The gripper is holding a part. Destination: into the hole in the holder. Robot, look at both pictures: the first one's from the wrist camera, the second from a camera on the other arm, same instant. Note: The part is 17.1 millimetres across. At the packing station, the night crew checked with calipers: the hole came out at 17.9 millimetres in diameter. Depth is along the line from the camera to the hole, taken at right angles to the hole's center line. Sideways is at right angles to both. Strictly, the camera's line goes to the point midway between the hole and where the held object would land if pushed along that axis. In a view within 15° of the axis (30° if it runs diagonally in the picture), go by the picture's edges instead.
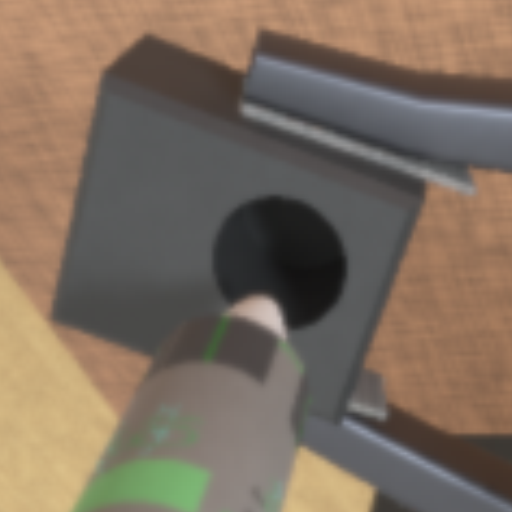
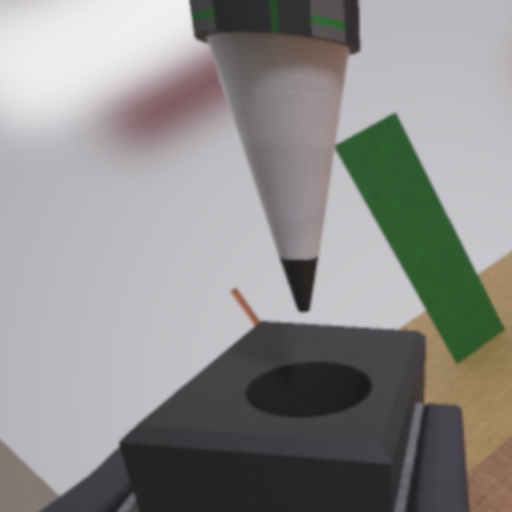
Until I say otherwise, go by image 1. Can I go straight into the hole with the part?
Yes. It's lined up and straight, so slide it straight in.
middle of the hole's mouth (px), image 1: (279, 265)
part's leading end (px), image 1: (267, 295)
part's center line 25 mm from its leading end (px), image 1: (236, 374)
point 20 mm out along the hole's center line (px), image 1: (258, 320)
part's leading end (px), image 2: (303, 310)
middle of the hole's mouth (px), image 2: (310, 386)
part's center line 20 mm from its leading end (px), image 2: (289, 145)
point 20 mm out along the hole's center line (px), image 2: (298, 246)
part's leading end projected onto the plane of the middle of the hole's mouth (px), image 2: (310, 386)
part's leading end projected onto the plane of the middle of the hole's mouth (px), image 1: (279, 265)
